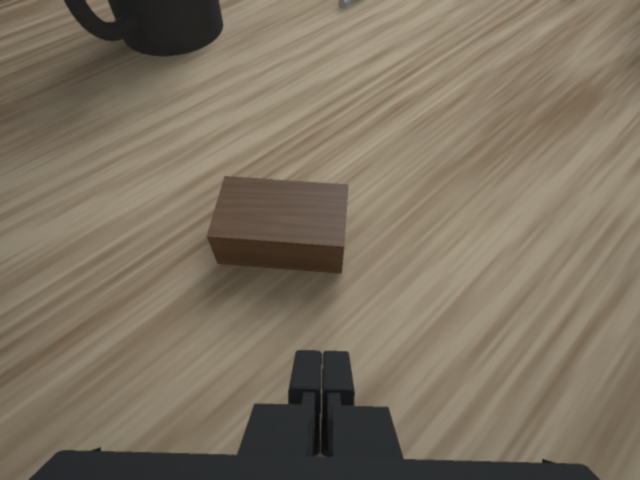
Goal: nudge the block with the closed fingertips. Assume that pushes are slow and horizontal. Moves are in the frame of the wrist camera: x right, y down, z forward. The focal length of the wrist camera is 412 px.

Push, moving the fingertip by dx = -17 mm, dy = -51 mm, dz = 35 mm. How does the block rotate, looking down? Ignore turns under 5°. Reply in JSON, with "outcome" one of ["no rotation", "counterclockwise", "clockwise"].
{"outcome": "no rotation"}

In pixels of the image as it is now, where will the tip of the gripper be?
(281, 230)

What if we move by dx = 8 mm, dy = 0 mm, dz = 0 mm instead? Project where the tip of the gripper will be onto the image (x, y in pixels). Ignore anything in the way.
(345, 380)

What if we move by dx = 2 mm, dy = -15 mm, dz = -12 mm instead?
(327, 345)
